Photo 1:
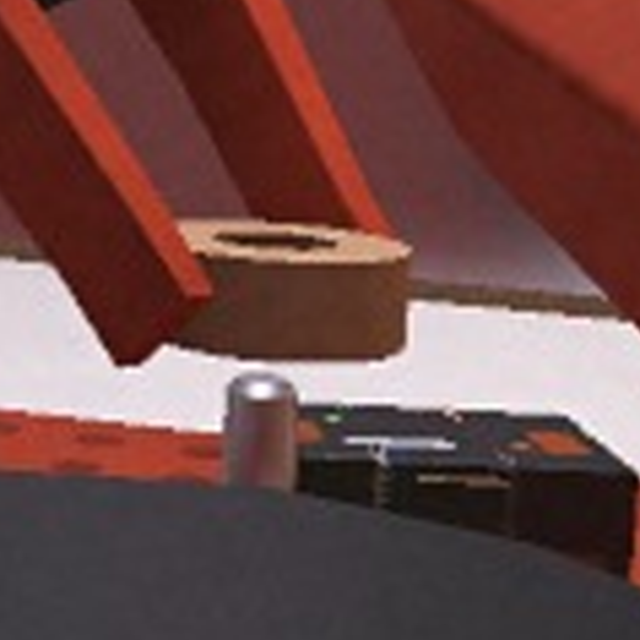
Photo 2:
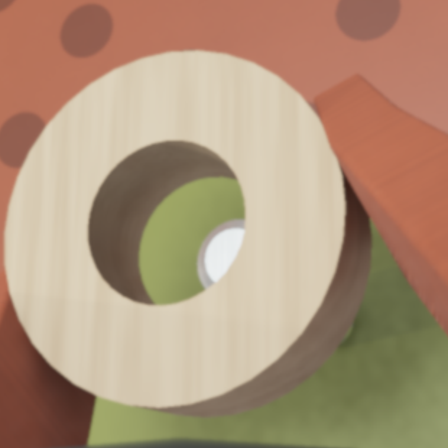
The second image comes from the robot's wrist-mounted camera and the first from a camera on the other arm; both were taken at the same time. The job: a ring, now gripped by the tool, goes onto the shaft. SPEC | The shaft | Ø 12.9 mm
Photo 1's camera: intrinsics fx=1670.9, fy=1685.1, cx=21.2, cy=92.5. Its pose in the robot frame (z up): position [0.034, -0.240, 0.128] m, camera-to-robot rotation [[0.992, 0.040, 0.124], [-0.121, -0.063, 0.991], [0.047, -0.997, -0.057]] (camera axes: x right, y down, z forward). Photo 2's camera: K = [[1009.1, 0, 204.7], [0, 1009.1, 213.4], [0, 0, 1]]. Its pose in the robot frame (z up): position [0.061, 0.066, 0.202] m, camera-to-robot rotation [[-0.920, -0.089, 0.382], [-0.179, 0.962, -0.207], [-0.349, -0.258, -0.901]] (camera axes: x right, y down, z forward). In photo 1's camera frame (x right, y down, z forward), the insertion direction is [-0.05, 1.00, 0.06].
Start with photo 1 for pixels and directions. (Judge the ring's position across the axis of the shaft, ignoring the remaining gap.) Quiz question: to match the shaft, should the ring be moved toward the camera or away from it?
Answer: Toward it
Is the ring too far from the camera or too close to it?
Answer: Too far from the camera, by 0.9 mm.
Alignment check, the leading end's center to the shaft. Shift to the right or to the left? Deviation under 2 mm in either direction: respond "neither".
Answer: neither
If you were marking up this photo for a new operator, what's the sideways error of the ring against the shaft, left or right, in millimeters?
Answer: Right, 0.7 mm
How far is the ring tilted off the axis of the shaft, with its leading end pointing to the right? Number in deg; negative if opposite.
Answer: 0
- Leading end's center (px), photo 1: (269, 335)
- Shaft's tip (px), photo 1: (262, 377)
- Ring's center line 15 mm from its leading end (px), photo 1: (274, 249)
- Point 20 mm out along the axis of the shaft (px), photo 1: (269, 263)
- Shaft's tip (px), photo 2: (233, 257)
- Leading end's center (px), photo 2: (209, 250)
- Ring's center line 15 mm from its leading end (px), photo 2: (169, 224)
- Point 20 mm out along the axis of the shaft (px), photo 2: (183, 224)
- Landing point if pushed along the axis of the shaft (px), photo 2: (226, 261)
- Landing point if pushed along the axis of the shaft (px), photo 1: (267, 376)
